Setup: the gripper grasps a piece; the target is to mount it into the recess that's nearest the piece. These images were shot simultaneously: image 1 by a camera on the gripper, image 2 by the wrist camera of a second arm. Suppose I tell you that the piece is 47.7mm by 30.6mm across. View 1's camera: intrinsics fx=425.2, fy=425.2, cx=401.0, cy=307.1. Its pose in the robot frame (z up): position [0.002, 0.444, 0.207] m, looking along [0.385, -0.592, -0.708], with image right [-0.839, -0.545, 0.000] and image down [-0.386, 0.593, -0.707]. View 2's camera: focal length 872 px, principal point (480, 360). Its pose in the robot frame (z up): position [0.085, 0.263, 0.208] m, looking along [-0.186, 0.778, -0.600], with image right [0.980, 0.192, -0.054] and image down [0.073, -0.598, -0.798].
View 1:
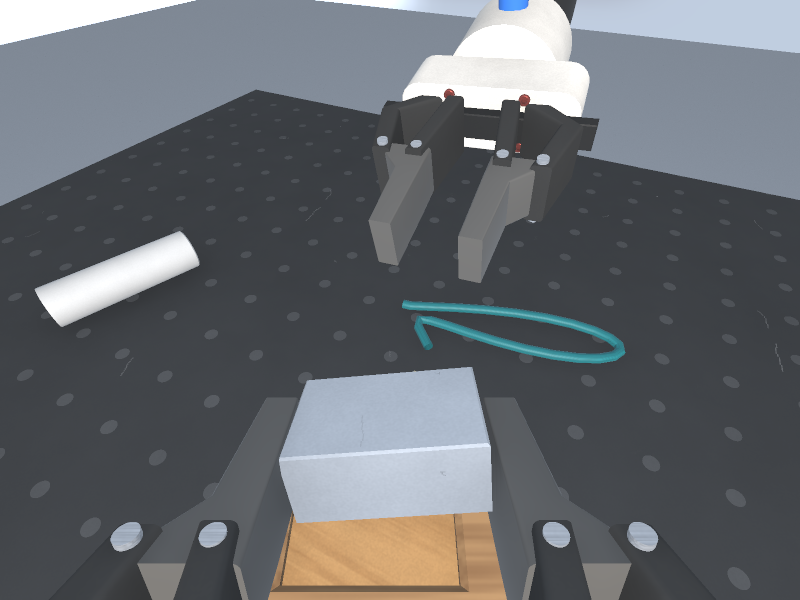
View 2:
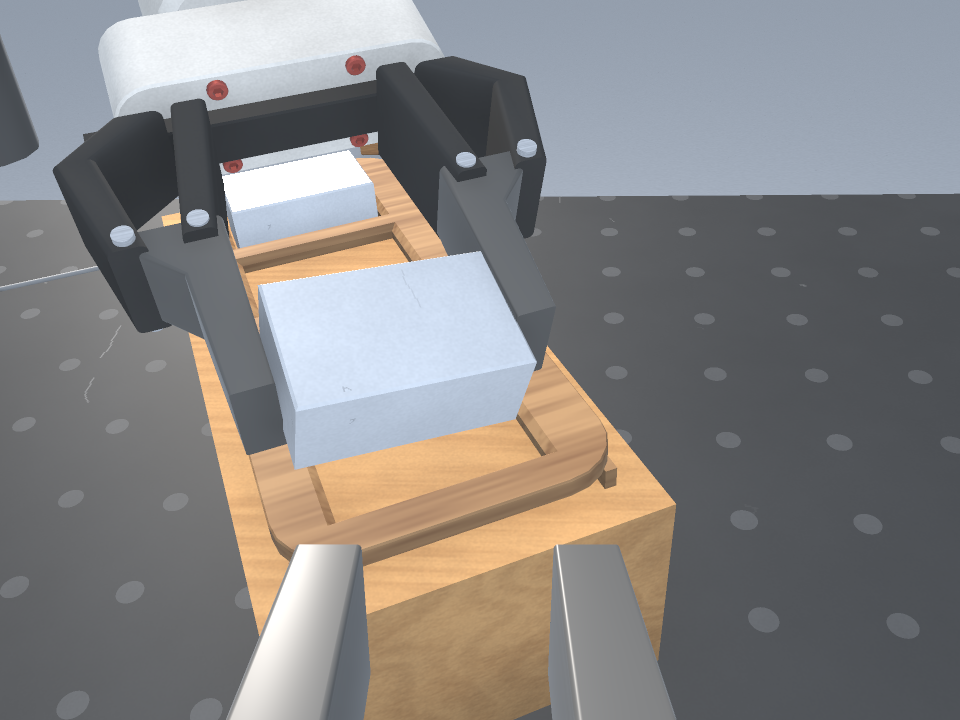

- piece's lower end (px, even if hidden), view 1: (395, 469)
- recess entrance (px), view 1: (372, 519)
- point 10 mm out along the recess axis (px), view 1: (370, 507)
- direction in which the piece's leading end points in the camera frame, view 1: [0.11, 0.90, 0.43]
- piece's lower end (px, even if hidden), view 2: (387, 385)
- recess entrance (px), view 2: (420, 436)
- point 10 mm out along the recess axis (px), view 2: (415, 403)
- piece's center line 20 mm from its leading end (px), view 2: (397, 327)
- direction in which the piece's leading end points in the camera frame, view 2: [-0.17, 0.60, 0.78]
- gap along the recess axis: 21.8 mm
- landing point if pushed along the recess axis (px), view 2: (398, 459)
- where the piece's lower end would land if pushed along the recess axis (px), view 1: (396, 500)
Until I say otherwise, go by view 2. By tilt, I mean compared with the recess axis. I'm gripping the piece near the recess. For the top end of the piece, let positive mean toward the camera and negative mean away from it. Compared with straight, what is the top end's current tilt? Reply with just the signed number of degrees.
17
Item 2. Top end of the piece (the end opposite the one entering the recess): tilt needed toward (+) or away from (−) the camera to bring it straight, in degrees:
-17°
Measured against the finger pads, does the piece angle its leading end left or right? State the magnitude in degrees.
left, 6°
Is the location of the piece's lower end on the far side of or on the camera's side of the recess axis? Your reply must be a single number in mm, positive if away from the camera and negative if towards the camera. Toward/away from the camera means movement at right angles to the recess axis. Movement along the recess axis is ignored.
-7.1
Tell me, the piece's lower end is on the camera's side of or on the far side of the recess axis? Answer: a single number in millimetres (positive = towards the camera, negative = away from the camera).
+7.1
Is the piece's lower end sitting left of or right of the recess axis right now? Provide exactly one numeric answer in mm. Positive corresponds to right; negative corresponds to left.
-5.6
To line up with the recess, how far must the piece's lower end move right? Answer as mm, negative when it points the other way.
+5.6
